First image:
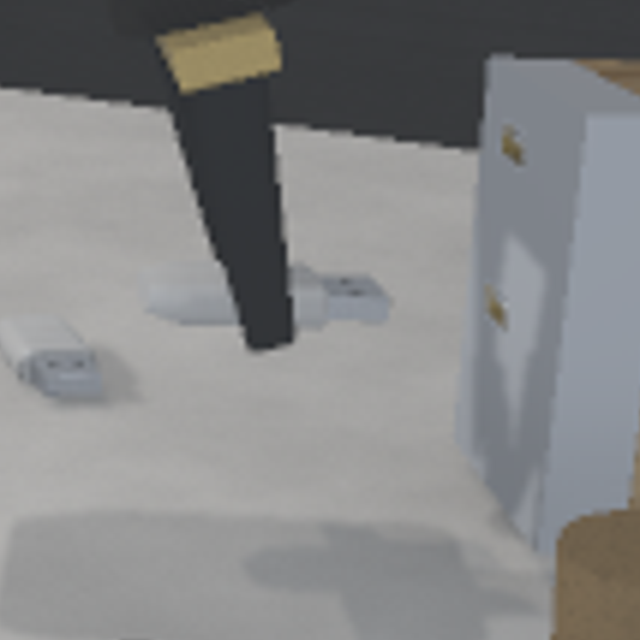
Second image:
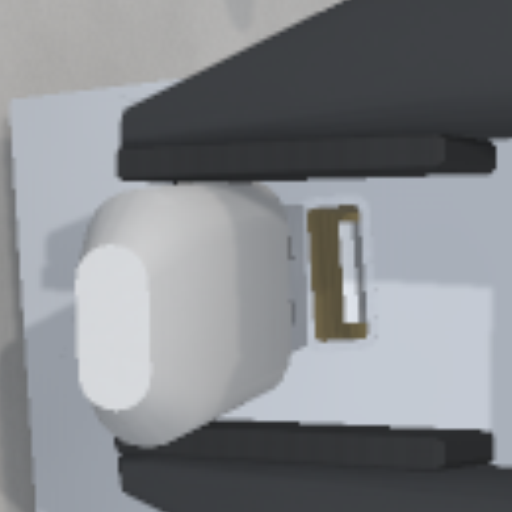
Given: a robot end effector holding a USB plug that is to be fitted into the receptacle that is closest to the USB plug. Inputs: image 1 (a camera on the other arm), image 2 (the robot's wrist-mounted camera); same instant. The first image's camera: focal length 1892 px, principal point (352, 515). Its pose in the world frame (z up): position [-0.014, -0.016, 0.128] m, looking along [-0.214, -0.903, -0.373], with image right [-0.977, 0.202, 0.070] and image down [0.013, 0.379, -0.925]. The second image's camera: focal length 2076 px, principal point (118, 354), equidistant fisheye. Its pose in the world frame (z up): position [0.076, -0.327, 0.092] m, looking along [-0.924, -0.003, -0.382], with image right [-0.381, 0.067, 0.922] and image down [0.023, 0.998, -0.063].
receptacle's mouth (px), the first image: (496, 307)
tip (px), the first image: (379, 298)
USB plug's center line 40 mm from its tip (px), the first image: (158, 291)
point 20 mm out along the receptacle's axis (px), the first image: (388, 305)
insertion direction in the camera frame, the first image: [0.98, -0.01, 0.21]
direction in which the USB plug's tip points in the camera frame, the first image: [0.95, -0.01, 0.32]
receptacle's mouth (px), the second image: (337, 273)
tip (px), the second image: (281, 275)
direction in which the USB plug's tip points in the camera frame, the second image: [0.33, -0.12, 0.94]
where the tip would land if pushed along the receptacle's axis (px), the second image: (352, 278)
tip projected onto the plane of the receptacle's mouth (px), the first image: (498, 300)

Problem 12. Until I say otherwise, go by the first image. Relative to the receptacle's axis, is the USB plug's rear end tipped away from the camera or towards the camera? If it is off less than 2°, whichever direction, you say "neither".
towards

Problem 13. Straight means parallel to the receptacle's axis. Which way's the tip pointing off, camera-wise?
Away from the camera.

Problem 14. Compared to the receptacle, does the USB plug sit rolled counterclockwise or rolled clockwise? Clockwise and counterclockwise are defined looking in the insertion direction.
clockwise

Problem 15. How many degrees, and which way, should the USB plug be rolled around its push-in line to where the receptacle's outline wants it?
4° counterclockwise.

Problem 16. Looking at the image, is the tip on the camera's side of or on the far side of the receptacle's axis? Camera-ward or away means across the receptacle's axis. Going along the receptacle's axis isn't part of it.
camera's side

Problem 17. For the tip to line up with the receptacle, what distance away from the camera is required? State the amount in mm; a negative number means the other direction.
1.0

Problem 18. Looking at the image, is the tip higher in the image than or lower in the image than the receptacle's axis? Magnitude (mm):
higher, 1.2 mm

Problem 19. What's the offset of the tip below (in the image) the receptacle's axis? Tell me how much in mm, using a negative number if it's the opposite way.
-1.2

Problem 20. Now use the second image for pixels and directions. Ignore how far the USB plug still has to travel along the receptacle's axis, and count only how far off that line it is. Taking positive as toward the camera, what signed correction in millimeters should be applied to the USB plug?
-1.5 mm

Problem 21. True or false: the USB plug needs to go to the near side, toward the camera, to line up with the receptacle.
False
